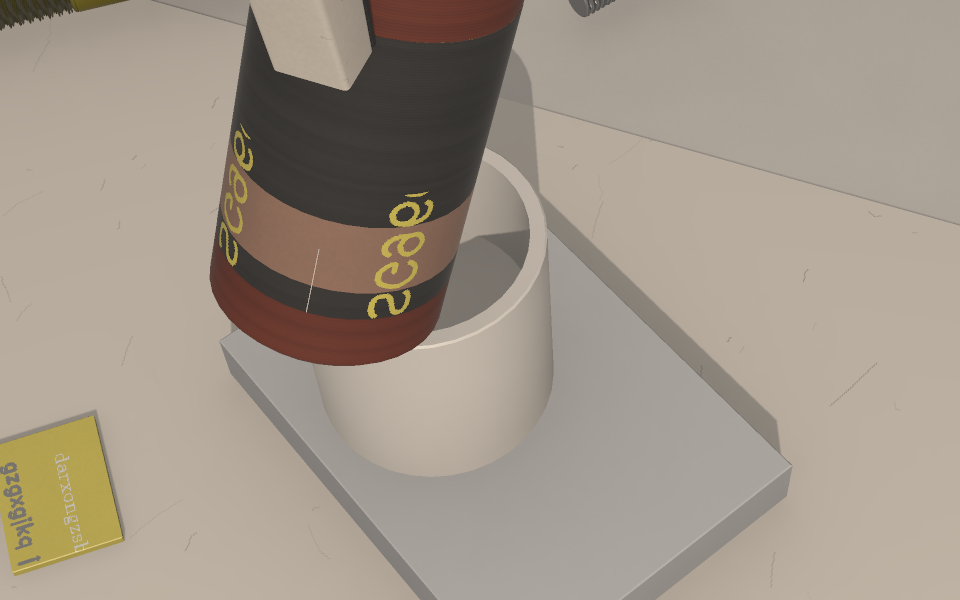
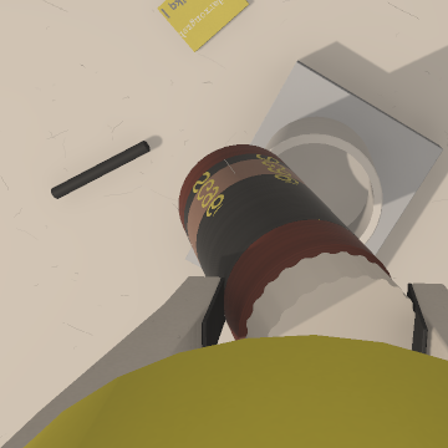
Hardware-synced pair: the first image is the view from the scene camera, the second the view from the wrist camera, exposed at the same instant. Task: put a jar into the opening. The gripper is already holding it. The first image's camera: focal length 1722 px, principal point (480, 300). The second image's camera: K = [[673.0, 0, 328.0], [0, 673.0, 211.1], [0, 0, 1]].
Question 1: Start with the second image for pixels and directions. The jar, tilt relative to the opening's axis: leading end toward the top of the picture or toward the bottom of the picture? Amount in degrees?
up, 8 degrees
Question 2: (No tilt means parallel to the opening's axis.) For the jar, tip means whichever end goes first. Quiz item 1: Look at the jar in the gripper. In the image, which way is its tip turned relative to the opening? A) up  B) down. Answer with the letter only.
A
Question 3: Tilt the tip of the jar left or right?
Right
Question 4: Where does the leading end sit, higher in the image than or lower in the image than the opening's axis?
higher
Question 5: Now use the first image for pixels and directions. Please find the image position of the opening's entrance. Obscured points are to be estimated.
(415, 235)
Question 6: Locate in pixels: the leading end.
(325, 293)
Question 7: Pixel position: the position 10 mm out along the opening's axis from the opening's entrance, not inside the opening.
(410, 204)
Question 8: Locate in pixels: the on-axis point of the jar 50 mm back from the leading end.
(374, 55)
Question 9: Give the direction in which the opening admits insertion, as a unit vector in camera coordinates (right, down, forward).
[0.06, 0.55, 0.84]
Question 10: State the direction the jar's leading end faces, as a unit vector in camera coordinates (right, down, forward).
[-0.21, 0.75, 0.63]
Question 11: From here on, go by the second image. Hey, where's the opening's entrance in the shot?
(314, 201)
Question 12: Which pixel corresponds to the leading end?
(237, 199)
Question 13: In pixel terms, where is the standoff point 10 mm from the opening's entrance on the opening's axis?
(314, 208)
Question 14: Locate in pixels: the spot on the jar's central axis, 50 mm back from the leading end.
(281, 264)
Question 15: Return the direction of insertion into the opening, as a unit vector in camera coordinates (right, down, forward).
[-0.01, -0.26, 0.97]
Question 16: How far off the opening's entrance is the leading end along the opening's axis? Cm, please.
1.56 cm
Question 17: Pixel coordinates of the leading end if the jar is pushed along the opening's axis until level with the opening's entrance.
(242, 189)
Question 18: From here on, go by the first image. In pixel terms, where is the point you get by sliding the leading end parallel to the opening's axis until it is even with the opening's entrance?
(336, 340)
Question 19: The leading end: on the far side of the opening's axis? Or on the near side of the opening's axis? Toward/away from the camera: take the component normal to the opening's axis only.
near side
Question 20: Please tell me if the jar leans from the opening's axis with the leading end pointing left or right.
left
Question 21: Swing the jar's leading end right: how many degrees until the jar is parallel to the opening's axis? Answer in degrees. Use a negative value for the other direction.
+19
